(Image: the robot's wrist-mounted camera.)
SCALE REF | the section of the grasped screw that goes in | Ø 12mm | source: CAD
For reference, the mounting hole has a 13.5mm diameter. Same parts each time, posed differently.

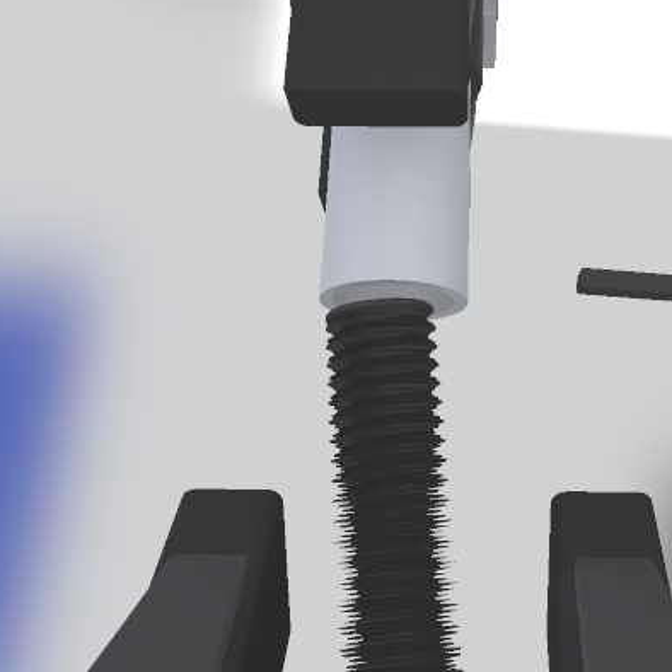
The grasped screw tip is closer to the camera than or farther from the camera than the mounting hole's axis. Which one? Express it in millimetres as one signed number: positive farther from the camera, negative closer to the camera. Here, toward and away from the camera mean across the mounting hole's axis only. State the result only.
-4
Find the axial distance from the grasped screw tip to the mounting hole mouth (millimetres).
2

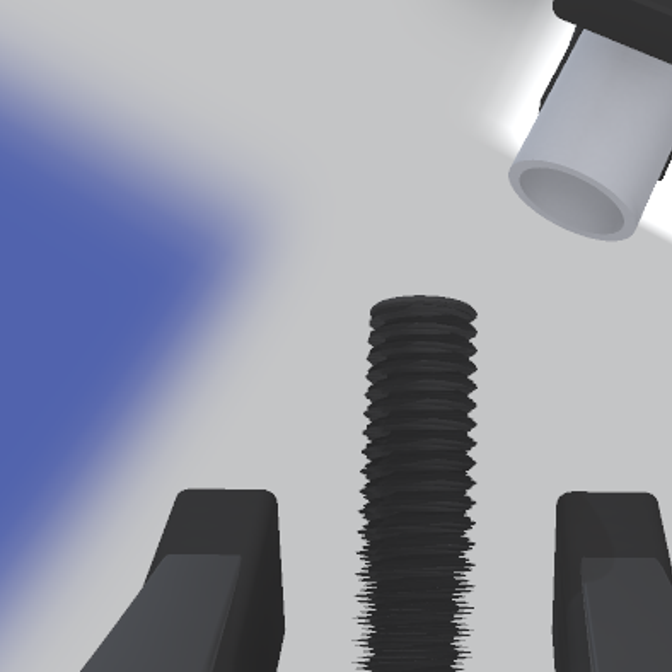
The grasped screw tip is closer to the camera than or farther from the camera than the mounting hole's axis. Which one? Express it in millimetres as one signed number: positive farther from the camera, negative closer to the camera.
-3
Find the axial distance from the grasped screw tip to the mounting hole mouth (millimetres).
21

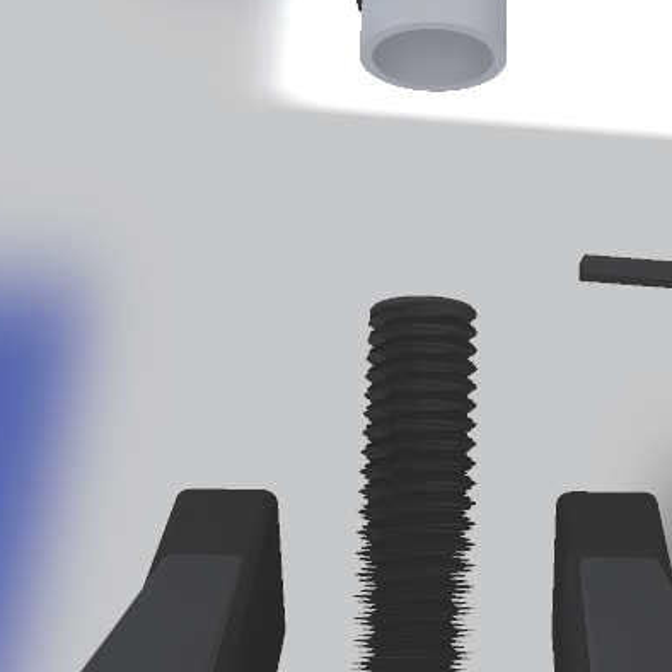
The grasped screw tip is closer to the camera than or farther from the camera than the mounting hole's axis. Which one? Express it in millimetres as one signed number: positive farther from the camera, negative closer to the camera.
11
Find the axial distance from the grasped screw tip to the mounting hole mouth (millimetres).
25

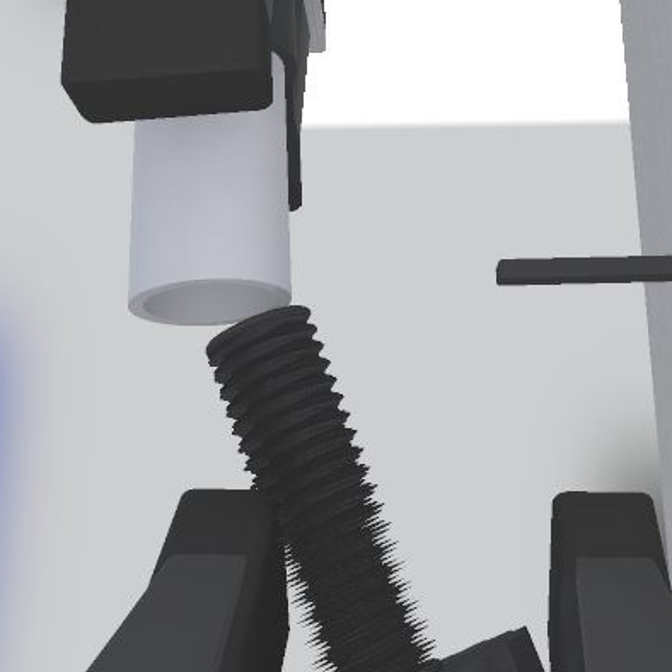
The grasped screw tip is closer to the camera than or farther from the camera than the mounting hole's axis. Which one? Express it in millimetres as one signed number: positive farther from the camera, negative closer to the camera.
4
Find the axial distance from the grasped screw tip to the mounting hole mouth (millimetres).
2

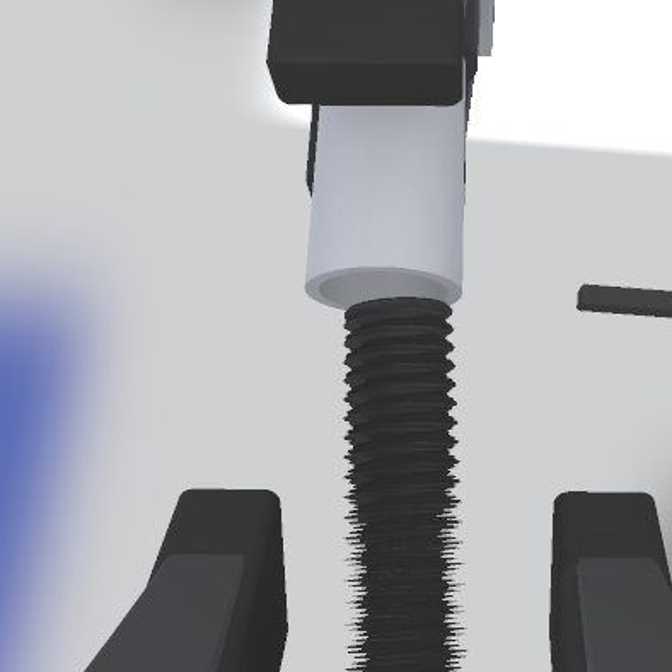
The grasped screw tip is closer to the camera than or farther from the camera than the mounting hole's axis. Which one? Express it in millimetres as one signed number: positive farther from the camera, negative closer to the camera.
4
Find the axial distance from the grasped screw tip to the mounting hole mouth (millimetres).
1

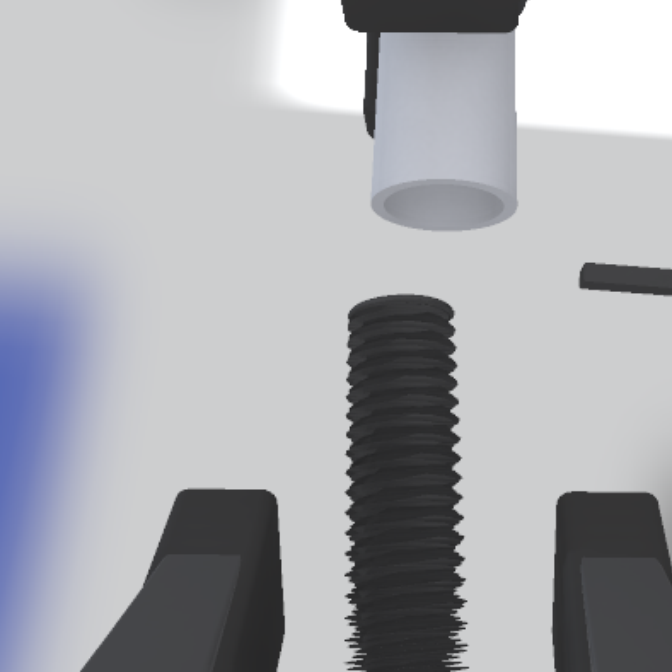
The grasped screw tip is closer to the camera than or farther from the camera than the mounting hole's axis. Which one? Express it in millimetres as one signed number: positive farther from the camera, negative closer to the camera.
3
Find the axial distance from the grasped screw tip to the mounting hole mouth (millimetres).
11

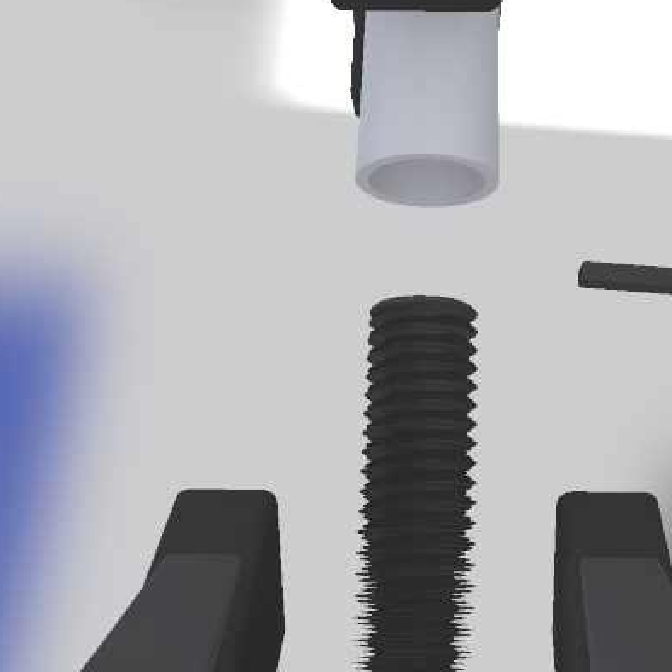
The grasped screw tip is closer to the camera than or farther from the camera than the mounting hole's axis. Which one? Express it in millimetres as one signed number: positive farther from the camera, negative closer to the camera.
0
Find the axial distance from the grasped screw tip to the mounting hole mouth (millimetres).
15

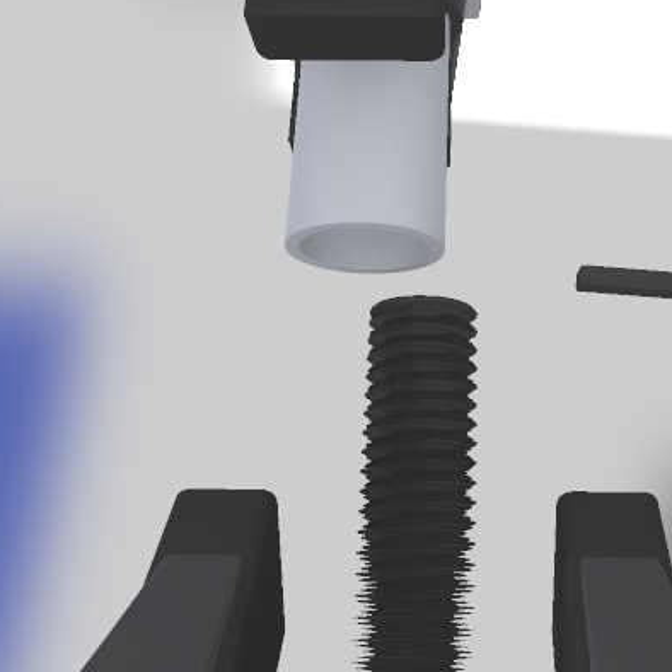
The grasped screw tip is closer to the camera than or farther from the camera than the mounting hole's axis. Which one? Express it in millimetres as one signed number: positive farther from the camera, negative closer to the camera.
8
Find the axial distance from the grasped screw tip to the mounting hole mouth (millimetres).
4
